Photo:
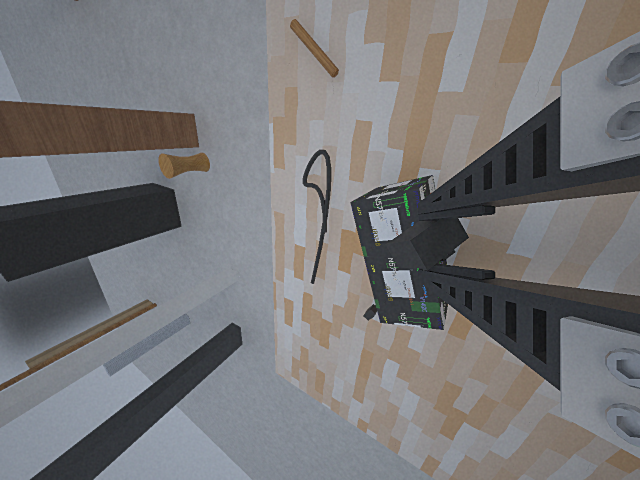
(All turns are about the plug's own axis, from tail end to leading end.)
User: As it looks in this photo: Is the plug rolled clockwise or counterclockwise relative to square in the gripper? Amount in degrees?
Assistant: 30 deg counterclockwise
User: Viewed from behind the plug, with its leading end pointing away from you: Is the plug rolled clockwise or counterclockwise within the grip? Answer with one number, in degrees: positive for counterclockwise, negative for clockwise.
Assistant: 30
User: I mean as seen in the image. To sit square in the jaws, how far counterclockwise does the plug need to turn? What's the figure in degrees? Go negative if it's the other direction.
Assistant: -30
